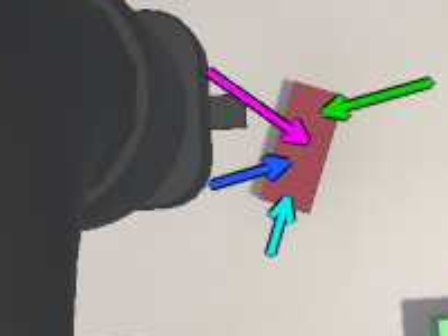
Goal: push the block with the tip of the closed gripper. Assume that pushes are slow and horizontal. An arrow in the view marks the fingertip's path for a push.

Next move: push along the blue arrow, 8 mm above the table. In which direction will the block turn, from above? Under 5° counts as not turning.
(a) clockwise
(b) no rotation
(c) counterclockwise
c
